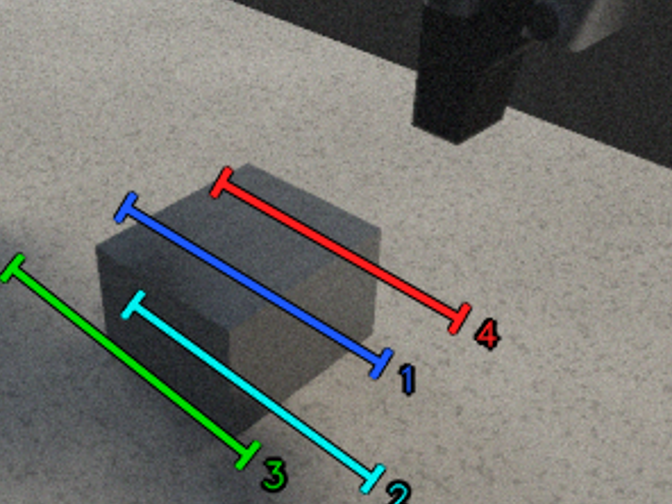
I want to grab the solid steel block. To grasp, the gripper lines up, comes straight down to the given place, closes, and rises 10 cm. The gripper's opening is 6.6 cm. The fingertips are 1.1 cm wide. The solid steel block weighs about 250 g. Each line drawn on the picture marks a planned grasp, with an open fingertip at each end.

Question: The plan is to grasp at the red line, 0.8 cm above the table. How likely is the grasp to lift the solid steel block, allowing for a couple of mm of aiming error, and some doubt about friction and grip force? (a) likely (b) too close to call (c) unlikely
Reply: c
